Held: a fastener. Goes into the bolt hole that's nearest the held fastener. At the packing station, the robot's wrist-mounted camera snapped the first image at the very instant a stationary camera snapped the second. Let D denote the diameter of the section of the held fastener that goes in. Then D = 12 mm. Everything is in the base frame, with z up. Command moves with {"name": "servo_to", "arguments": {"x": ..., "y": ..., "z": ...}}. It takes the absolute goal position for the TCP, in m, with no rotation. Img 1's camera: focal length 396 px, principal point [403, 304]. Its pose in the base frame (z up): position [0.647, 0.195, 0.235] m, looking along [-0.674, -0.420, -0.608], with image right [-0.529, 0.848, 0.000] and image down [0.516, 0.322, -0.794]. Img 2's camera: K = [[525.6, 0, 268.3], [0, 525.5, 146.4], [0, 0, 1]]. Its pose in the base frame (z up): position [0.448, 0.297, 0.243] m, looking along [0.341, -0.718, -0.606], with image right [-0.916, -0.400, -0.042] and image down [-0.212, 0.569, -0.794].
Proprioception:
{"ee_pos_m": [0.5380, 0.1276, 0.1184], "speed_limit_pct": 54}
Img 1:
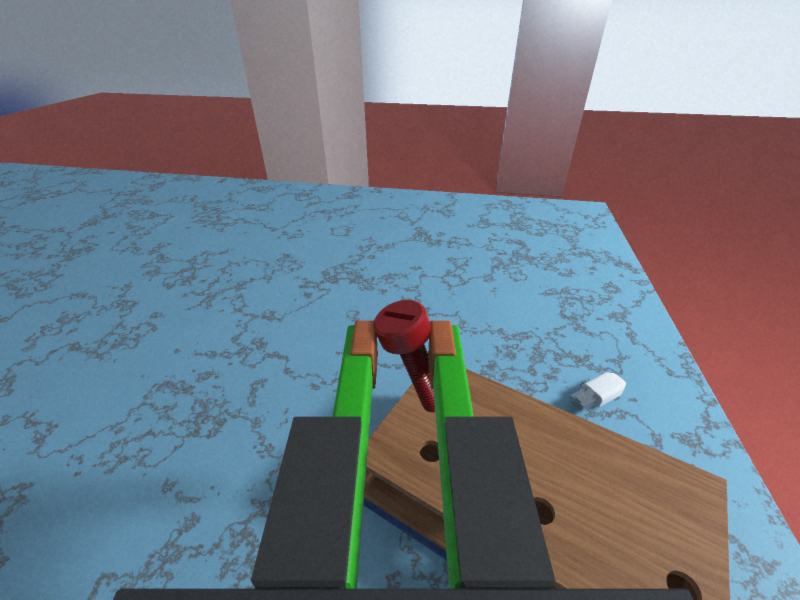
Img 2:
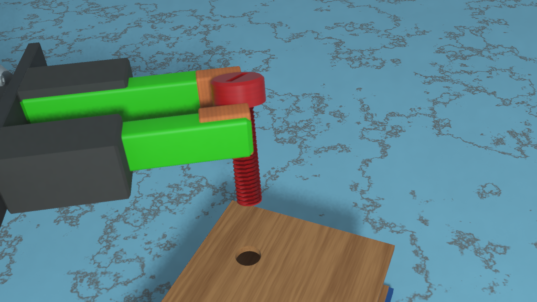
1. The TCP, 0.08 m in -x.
{"name": "servo_to", "arguments": {"x": 0.4580, "y": 0.1276, "z": 0.1184}}

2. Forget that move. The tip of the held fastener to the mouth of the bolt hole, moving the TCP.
{"name": "servo_to", "arguments": {"x": 0.5406, "y": 0.1293, "z": 0.0818}}
